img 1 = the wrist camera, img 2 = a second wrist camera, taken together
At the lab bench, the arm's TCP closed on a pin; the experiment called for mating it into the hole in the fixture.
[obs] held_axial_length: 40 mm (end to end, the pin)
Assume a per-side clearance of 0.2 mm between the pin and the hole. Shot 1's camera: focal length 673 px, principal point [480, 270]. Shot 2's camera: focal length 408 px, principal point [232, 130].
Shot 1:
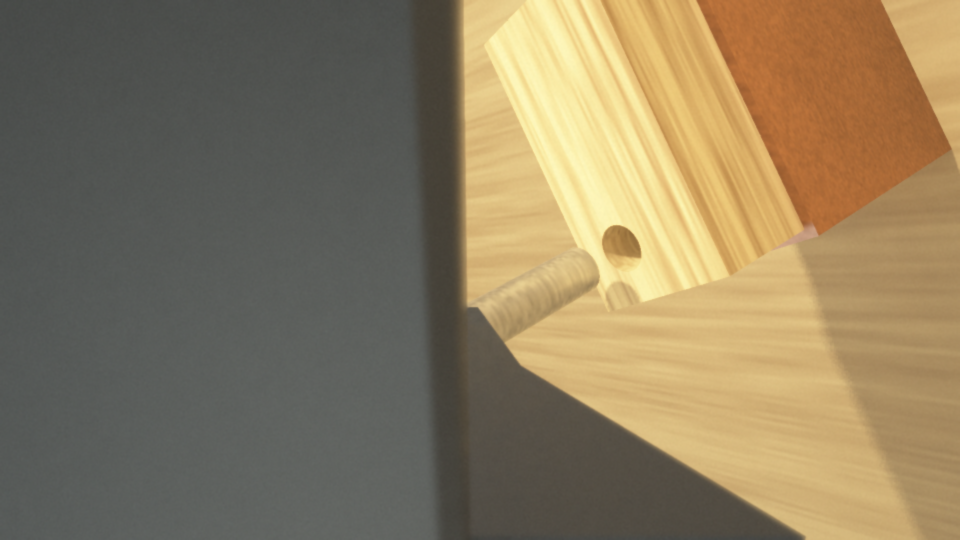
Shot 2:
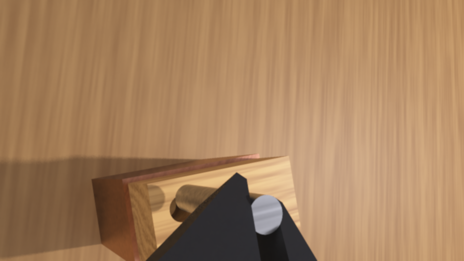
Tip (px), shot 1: [581, 269]
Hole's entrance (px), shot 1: [621, 248]
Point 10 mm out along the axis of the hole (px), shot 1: [578, 270]
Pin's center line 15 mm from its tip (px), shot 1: [513, 307]
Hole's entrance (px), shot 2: [182, 208]
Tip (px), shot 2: [187, 197]
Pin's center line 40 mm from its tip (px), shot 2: [264, 214]
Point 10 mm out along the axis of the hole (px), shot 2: [196, 210]
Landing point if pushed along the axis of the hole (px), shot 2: [179, 196]
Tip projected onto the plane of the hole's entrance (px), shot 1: [607, 256]
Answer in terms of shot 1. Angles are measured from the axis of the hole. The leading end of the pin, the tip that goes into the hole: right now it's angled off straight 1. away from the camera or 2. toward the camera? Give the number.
1
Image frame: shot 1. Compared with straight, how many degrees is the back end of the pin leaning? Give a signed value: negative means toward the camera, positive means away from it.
-2°
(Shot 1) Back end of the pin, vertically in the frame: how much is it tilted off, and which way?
2°, down
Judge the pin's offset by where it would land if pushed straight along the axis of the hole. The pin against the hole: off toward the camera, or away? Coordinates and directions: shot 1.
away
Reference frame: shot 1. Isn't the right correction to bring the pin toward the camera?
Yes
